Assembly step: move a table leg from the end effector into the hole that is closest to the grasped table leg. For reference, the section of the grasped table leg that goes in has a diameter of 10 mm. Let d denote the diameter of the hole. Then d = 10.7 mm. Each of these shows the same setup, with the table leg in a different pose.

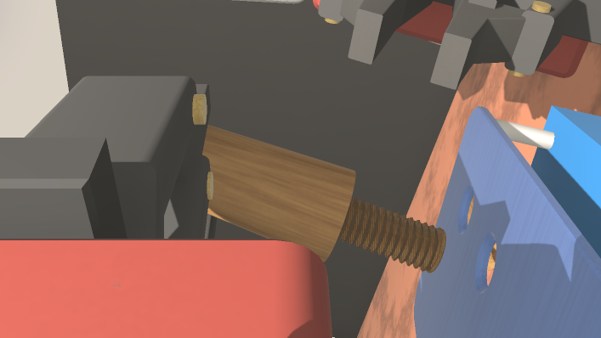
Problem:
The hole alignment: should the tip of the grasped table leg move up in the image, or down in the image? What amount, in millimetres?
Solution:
0 mm
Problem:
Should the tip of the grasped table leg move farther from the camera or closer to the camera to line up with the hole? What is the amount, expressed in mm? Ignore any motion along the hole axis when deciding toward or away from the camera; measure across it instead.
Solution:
0 mm
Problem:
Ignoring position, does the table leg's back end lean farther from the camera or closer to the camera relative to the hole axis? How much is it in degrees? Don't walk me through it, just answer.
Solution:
Closer, 5 deg
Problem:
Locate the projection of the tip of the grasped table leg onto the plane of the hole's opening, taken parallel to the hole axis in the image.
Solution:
(484, 263)

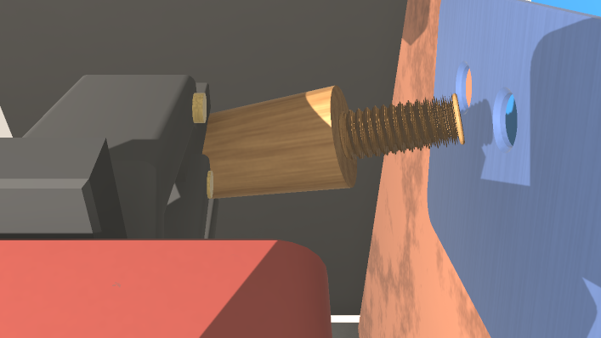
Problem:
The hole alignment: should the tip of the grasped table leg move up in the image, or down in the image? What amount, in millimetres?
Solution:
0 mm
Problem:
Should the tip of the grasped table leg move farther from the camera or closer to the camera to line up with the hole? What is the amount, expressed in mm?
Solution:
Farther, 6 mm
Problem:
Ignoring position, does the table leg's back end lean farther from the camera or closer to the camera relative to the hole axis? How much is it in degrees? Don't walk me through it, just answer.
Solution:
Farther, 18 deg
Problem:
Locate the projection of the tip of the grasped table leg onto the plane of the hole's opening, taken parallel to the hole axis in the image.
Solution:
(516, 118)

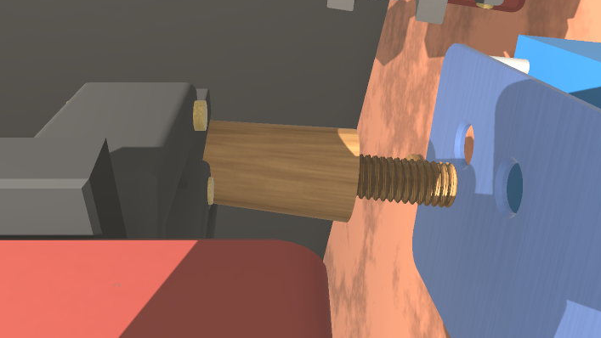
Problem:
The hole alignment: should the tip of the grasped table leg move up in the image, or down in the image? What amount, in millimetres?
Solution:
Up, 1 mm
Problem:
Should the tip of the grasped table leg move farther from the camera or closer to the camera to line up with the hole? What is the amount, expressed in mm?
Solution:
Closer, 7 mm
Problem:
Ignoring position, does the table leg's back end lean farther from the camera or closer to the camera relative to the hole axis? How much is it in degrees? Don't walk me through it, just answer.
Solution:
Farther, 1 deg
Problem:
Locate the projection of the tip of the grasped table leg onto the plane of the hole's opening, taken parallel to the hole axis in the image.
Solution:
(493, 188)

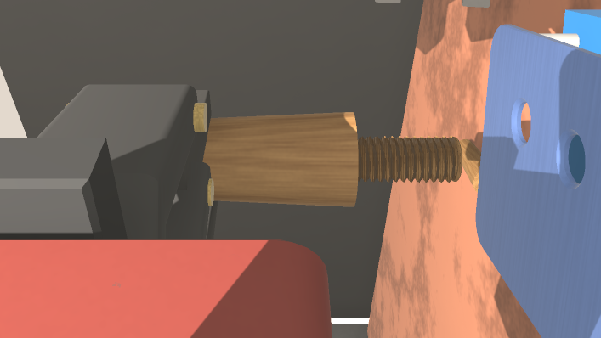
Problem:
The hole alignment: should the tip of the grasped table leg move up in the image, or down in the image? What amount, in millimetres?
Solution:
0 mm
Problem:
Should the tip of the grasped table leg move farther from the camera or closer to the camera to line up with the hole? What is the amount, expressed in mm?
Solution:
0 mm
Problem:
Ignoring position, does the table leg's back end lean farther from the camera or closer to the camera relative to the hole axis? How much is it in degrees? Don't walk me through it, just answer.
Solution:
0 deg
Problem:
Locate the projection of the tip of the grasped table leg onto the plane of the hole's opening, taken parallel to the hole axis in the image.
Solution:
(570, 159)
